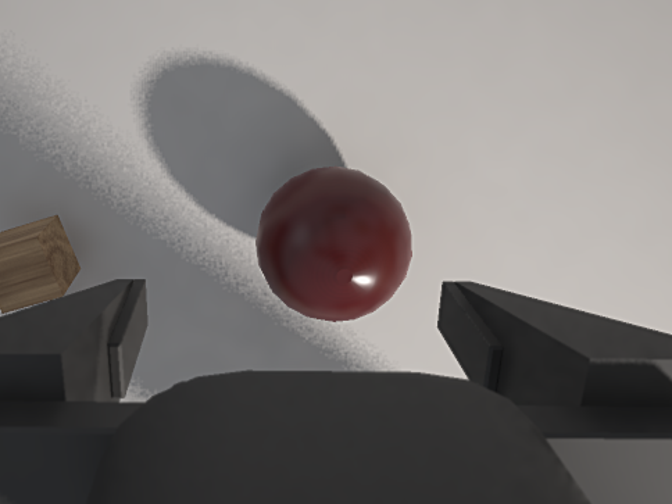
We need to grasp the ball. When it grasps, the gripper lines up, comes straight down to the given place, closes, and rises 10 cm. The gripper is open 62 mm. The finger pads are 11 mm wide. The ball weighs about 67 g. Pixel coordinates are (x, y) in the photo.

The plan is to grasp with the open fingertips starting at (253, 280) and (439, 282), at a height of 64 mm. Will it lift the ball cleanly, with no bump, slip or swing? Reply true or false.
false
